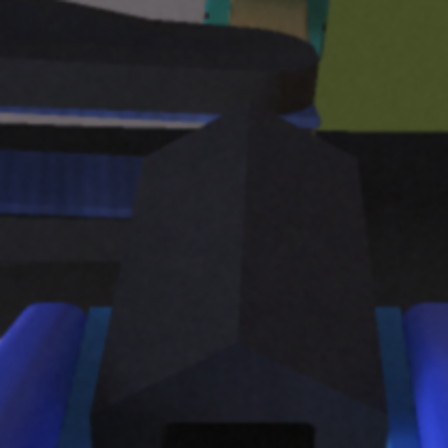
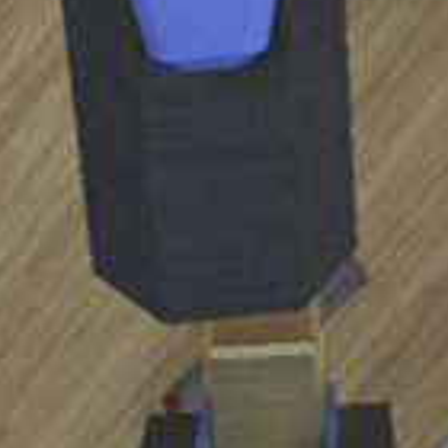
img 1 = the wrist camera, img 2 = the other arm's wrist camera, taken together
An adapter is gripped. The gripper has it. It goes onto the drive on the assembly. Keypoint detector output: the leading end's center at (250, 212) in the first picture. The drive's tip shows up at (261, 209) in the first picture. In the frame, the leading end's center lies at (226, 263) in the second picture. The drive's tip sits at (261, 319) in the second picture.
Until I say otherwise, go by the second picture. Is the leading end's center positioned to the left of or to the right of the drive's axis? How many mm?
Left, 2.5 mm

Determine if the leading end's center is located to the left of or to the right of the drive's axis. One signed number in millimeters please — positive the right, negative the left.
-2.5
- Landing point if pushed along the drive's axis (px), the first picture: (251, 184)

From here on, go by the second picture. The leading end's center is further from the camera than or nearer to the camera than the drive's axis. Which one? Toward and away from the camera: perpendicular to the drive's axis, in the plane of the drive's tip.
Nearer

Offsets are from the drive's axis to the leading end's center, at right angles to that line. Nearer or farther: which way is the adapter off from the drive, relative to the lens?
Nearer

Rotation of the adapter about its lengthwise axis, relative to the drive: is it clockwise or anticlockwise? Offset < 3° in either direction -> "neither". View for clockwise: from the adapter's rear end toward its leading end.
Anticlockwise
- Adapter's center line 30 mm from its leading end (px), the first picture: (243, 395)
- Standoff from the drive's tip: 6.1 mm
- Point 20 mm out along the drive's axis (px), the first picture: (259, 314)
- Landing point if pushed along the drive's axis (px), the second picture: (231, 328)
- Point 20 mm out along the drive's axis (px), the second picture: (244, 98)
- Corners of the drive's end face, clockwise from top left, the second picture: (214, 298), (310, 293), (311, 342), (210, 347)
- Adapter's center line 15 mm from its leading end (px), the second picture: (212, 93)

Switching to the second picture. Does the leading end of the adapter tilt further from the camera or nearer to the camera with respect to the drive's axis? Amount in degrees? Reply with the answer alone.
0°
